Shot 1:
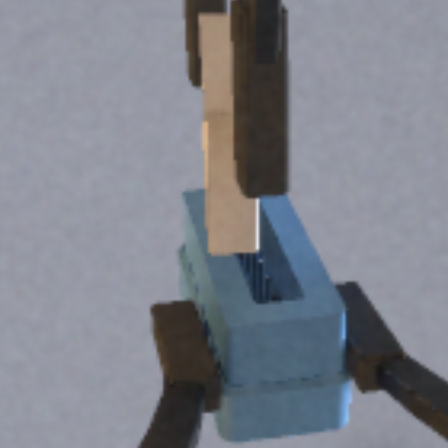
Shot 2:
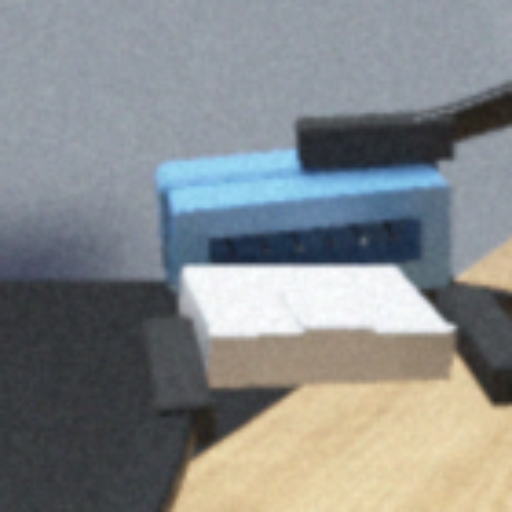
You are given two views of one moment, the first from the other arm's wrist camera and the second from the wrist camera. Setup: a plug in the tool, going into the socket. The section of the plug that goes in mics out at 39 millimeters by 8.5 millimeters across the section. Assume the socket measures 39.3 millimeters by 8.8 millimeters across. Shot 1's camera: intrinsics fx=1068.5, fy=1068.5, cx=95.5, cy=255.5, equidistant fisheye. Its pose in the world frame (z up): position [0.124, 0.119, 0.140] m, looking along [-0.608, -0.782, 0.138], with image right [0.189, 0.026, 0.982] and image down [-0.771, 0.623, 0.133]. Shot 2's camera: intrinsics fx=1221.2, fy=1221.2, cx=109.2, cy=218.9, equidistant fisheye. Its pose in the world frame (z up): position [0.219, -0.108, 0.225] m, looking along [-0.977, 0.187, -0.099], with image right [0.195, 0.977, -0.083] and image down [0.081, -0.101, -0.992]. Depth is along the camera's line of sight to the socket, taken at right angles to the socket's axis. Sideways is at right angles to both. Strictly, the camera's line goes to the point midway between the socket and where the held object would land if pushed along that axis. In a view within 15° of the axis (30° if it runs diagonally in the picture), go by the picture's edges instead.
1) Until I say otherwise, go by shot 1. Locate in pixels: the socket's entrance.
x=256, y=245
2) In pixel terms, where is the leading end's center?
x=229, y=194
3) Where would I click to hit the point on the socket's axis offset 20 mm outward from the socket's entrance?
x=255, y=144
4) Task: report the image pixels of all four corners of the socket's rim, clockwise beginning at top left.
x=214, y=200, x=258, y=196, x=306, y=298, x=254, y=304
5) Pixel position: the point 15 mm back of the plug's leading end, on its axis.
x=228, y=121
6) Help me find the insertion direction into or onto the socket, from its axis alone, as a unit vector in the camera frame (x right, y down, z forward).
[0.08, 0.87, 0.49]
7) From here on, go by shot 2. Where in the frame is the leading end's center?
x=289, y=289
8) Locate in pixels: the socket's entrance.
x=317, y=249
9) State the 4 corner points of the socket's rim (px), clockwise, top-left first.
x=208, y=238, x=422, y=216, x=421, y=260, x=210, y=283
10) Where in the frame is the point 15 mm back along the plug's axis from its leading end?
x=313, y=325
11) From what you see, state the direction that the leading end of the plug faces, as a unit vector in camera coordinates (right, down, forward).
[-0.13, -0.34, 0.93]
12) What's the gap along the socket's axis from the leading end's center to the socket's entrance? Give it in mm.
7 mm
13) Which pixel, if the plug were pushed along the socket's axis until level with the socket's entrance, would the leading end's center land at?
x=281, y=272
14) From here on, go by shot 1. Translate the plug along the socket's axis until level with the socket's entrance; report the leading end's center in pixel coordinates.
x=229, y=230
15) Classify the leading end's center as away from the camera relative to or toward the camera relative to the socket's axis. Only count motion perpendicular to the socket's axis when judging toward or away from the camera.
Away
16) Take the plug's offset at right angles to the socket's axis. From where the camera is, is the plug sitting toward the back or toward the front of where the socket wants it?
back
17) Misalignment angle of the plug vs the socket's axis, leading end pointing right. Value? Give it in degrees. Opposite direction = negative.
-0.8
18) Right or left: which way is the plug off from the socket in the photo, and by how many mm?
Left, 5 mm
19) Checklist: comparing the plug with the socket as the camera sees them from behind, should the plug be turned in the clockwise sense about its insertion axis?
No
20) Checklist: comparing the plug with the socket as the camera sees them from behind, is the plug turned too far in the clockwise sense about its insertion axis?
Yes
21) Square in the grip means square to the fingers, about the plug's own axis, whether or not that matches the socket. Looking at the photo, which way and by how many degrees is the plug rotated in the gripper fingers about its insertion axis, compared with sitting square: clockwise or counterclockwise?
clockwise, 8.4°
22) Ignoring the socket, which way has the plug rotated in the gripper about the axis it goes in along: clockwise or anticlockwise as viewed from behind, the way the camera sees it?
clockwise
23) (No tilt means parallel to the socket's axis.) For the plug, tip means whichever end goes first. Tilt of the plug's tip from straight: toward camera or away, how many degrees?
Away, 4.9°
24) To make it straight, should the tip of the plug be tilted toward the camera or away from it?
The tip should be tilted 4.9° toward the camera.
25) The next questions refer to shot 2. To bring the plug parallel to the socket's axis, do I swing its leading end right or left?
Right
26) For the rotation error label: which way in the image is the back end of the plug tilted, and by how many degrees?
Right, 4.6°
